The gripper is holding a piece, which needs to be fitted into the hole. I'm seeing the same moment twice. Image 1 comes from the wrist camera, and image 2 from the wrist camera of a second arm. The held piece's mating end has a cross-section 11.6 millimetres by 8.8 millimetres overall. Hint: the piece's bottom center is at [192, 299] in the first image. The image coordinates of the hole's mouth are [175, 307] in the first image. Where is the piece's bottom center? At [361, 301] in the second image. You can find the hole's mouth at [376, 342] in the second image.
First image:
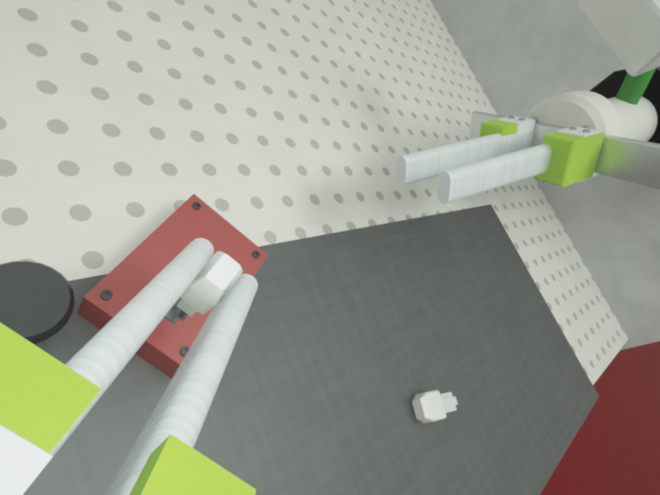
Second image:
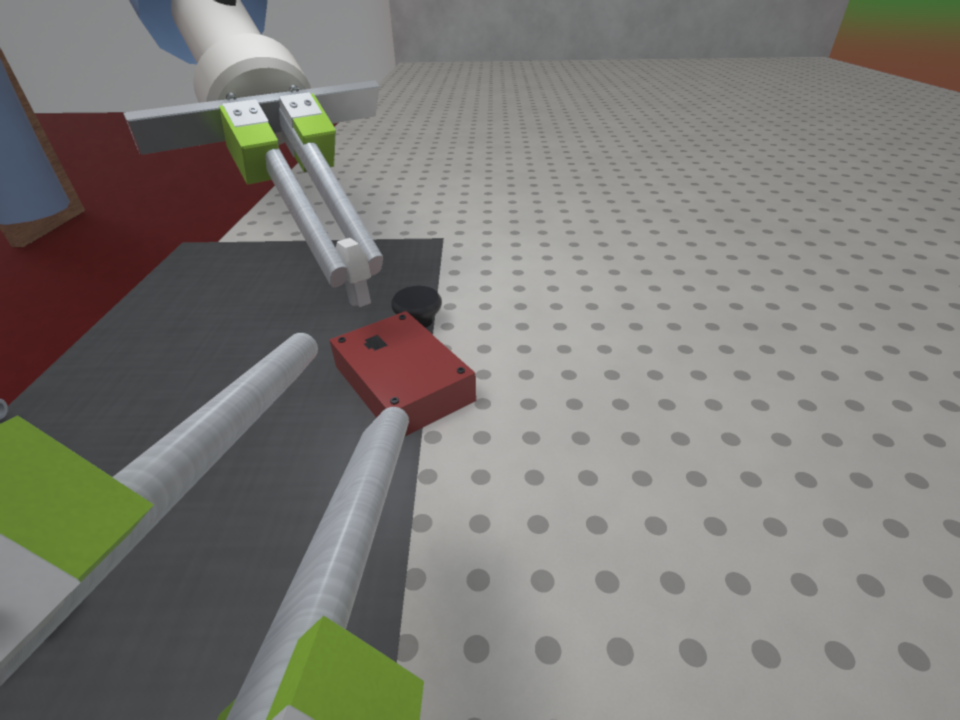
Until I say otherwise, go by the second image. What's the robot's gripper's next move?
Swing the piece's upper end 4 degrees toward the viewer, pivoting on its bottom. Shift the piece 4.0 mm to the right and 4.2 mm toward the viewer. Then guide it straight in.
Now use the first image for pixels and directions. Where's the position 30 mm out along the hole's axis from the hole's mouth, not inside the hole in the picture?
[200, 281]
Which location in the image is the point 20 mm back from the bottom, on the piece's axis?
[210, 284]
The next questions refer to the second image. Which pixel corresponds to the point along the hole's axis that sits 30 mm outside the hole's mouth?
[367, 296]
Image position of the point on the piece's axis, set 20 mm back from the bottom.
[353, 267]
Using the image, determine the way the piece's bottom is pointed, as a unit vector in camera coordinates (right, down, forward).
[0.06, 0.82, 0.57]
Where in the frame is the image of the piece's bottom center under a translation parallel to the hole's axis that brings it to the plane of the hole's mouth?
[368, 339]
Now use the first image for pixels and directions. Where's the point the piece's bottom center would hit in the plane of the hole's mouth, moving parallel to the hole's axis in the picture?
[172, 319]
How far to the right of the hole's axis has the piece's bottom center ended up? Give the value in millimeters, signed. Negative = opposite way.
-0.2
